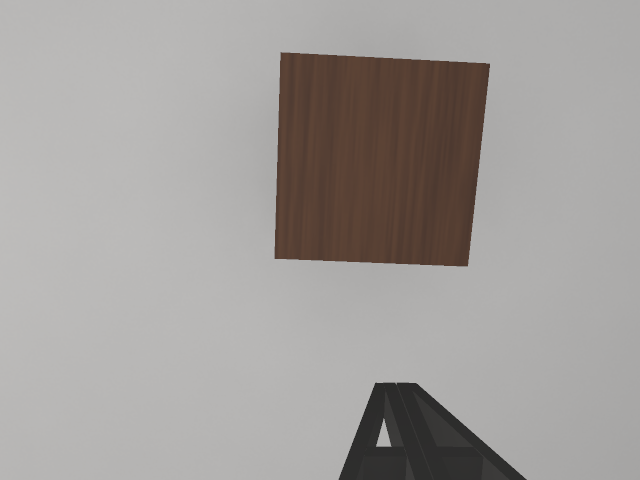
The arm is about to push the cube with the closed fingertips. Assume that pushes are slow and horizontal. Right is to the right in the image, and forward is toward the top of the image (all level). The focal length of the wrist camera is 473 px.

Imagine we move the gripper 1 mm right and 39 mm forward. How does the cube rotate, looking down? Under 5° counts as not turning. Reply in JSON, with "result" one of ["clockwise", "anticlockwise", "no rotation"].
{"result": "anticlockwise"}

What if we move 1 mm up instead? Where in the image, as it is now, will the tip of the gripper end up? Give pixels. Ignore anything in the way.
(395, 397)
